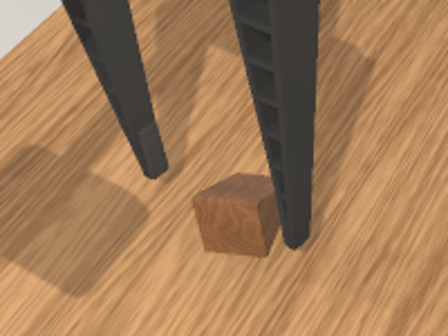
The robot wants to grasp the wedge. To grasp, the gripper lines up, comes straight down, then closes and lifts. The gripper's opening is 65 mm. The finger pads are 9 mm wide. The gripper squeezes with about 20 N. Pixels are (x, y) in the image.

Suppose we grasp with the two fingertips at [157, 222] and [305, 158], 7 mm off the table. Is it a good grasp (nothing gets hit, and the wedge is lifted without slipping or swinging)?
No
